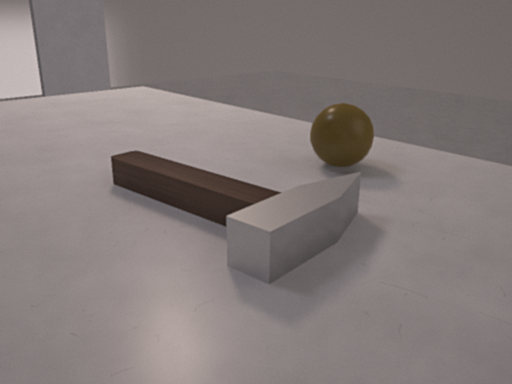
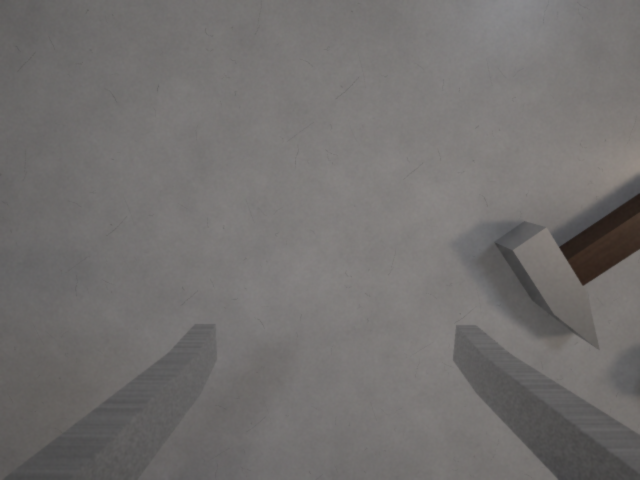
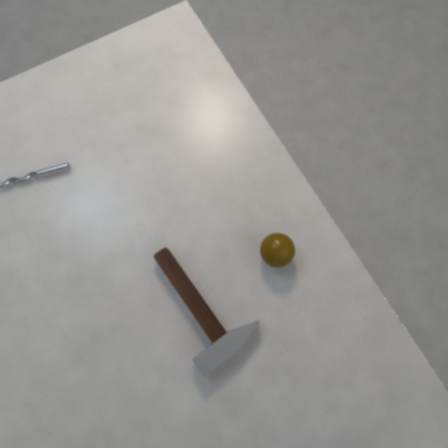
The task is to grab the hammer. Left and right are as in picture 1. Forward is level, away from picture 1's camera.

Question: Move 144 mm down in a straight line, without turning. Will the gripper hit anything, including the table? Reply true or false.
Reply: true
